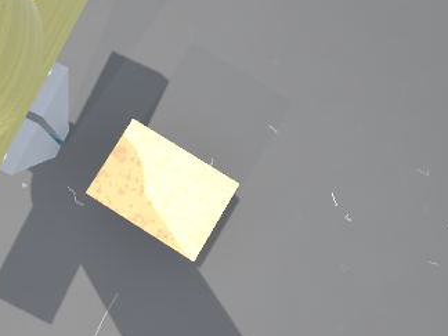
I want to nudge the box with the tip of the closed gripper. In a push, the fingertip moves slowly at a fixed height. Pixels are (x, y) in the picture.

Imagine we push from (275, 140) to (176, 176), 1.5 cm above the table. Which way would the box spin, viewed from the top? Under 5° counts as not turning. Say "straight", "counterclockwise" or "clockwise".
straight
